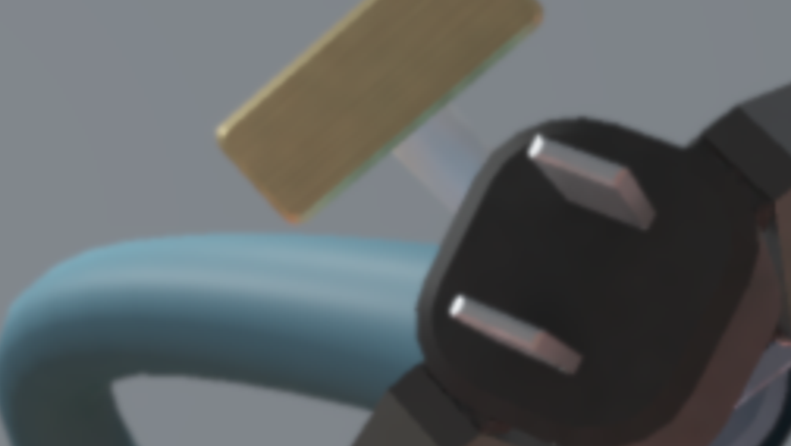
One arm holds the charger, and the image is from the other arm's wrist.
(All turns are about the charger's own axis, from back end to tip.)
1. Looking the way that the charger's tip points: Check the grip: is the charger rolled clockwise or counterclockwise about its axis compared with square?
clockwise
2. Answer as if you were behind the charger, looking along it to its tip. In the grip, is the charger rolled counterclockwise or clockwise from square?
clockwise
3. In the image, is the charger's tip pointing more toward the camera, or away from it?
toward
